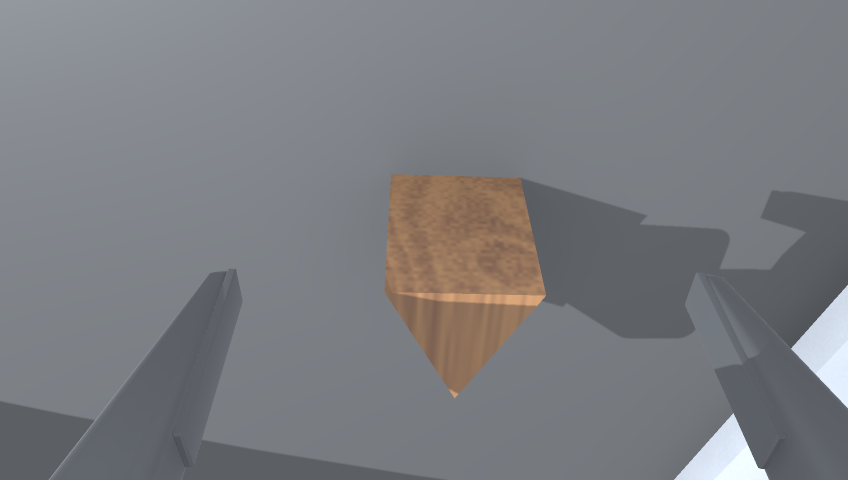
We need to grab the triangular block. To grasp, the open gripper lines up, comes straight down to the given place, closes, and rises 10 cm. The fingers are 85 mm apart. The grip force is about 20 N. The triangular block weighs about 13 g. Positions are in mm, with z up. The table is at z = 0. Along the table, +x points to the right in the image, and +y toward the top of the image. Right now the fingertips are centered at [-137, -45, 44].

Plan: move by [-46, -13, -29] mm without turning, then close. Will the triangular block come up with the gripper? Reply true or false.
false

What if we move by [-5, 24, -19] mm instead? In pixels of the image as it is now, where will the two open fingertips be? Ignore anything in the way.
[211, 122] and [662, 127]
